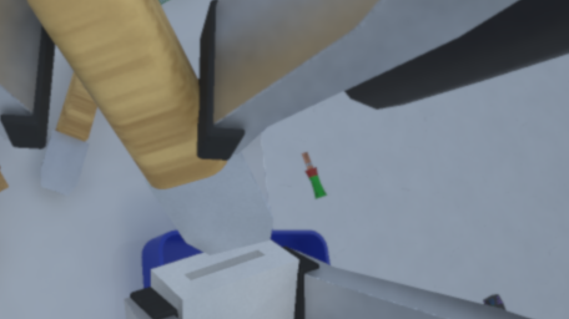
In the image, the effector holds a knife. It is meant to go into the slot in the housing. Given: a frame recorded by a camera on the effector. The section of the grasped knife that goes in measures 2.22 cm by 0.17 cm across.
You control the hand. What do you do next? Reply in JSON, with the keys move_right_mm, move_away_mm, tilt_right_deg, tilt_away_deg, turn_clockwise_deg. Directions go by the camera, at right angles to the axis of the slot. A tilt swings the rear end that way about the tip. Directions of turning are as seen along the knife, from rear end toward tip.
{"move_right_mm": -3.3, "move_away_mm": 4.2, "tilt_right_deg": 20, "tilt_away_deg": 26, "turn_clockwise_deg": -34}
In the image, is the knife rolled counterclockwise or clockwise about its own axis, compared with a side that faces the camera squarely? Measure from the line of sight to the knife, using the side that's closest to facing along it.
Clockwise
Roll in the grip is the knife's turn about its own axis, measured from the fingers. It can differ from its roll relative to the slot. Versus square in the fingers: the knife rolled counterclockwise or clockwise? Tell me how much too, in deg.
Counterclockwise, 1°
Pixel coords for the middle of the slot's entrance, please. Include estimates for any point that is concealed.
[225, 264]
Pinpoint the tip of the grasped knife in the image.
[239, 246]
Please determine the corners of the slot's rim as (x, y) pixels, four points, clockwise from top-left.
[183, 274], [258, 249], [265, 255], [190, 280]
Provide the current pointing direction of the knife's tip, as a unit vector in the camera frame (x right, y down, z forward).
[0.41, 0.62, 0.66]
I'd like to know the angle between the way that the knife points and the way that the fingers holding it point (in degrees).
38°
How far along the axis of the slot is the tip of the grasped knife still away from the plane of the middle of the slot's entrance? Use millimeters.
8 mm
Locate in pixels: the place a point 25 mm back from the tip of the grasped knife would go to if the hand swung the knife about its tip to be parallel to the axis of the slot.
[243, 155]
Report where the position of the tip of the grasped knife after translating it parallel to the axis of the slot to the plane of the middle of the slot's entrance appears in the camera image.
[237, 274]
